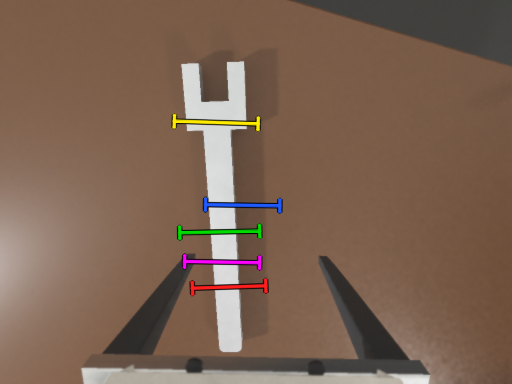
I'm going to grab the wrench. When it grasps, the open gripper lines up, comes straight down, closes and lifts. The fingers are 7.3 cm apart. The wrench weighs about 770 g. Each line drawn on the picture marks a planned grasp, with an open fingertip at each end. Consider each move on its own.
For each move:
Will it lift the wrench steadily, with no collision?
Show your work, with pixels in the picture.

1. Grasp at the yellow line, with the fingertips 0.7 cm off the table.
Open fingertips: (174, 121) and (258, 123)
Way in: clear.
The fingers overlap it by 0.6 cm from their tips.
Width at the pads: 5.0 cm
Once gripped, the pads press on it head-on.
Weight: about 770 g
Center of mass: (222, 209), 7.9 cm horizontally from the middle of where it's gripped
That's more twist than the pads can resist.
Answer: No

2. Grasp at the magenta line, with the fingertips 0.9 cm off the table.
Open fingertips: (184, 261) and (259, 262)
Way in: clear.
The fingers overlap it by 0.5 cm from their tips.
Width at the pads: 2.2 cm
Once gripped, the pads press on it head-on.
Weight: about 770 g
Center of mass: (222, 209), 5.3 cm horizontally from the middle of where it's gripped
That's more twist than the pads can resist.
Answer: No
